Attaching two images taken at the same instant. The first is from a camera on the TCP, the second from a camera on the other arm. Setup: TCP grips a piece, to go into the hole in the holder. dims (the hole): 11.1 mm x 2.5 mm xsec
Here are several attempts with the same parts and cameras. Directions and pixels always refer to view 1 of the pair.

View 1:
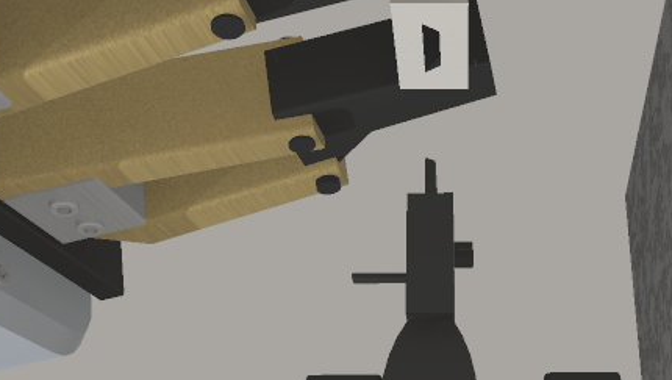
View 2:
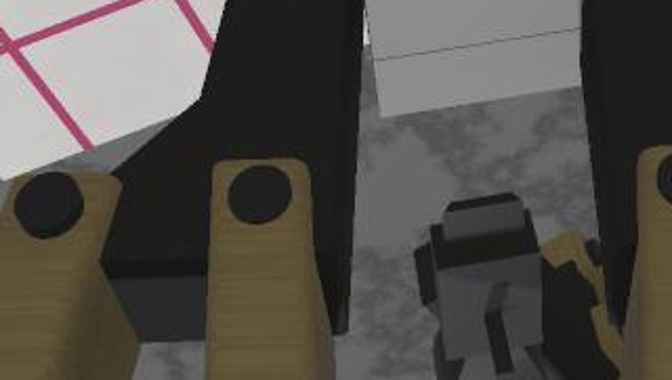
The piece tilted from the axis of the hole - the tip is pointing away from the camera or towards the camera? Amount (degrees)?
0 deg

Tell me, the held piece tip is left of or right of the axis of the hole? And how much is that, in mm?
0.0 mm

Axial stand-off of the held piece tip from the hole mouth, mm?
20.9 mm

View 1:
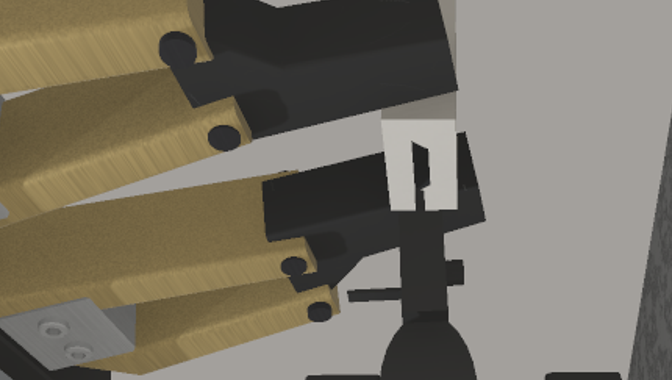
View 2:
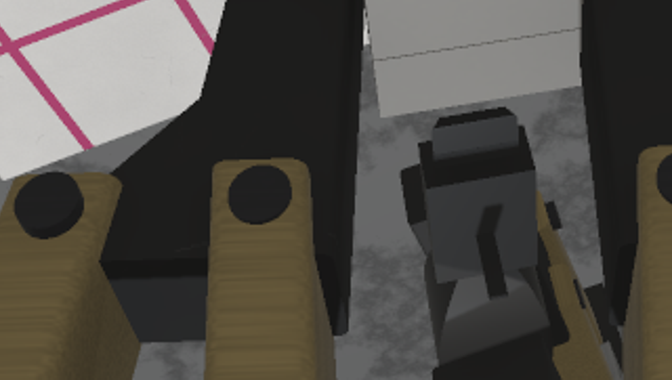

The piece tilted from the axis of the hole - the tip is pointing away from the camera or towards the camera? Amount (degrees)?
1 deg away

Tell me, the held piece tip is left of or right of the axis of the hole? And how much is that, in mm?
0.0 mm

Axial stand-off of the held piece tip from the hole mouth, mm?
7.6 mm

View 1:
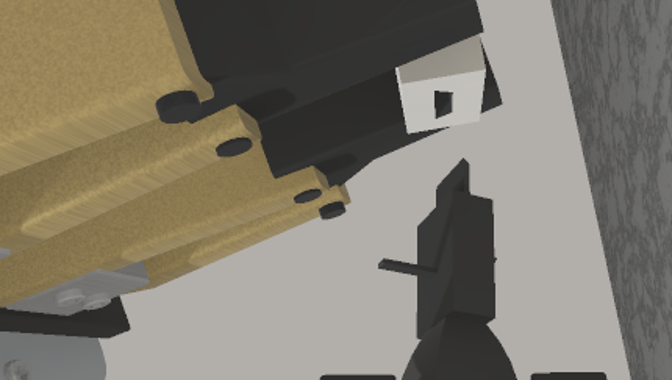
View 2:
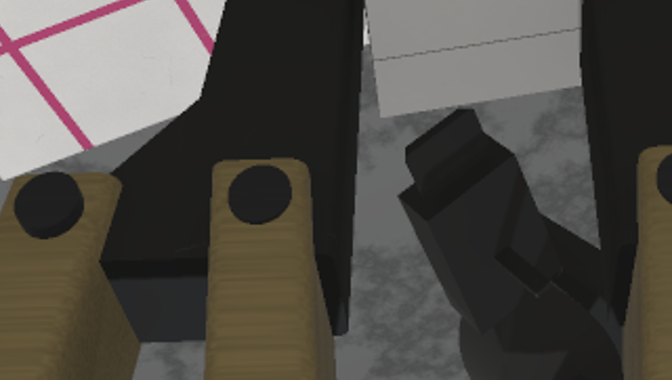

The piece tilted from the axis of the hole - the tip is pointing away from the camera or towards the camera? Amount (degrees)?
16 deg away

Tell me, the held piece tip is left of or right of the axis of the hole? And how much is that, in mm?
0.4 mm left

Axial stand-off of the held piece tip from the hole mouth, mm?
8.5 mm
